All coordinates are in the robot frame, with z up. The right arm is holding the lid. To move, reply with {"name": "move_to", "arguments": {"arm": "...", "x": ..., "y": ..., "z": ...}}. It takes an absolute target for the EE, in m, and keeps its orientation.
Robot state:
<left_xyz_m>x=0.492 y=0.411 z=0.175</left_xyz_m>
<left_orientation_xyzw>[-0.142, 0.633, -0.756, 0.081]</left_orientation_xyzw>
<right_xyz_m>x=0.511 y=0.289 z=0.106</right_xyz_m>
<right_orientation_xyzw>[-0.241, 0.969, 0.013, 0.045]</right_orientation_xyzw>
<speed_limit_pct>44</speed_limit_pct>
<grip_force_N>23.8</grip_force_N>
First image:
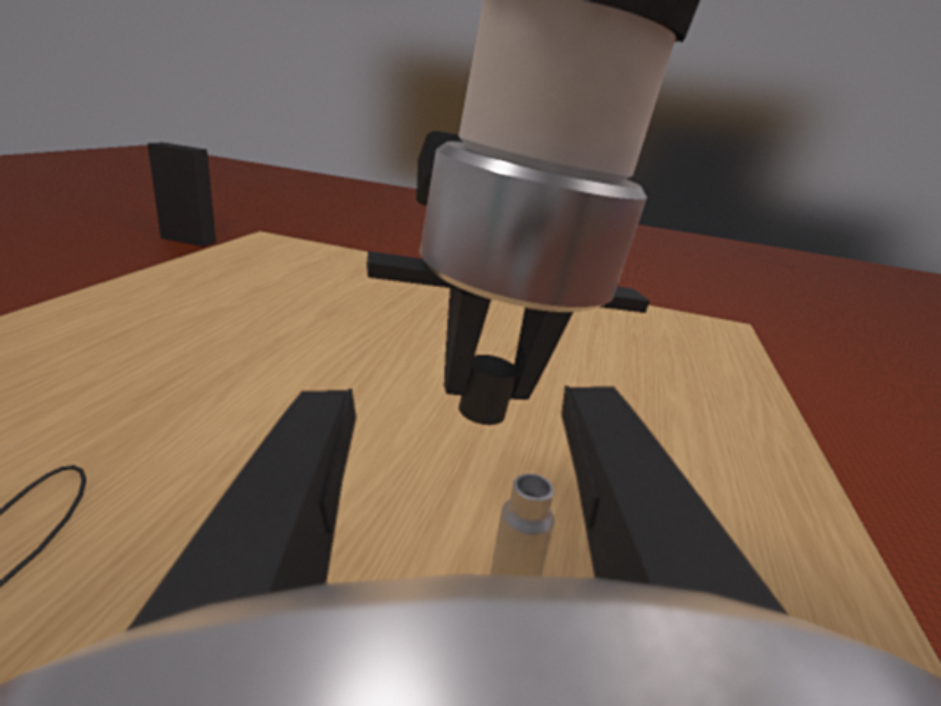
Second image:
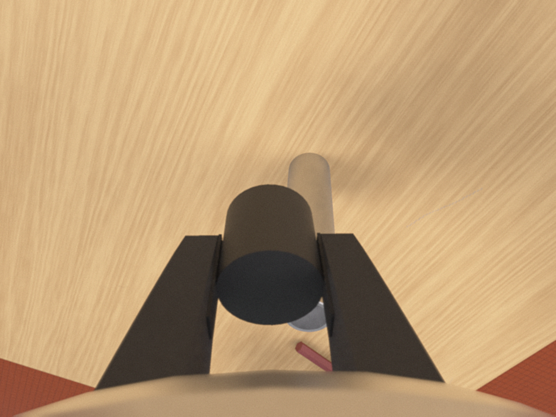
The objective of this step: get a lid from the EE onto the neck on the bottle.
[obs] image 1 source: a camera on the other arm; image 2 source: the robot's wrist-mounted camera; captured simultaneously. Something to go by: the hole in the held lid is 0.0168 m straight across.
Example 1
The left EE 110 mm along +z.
{"name": "move_to", "arguments": {"arm": "left", "x": 0.492, "y": 0.411, "z": 0.285}}
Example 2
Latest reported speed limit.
44%
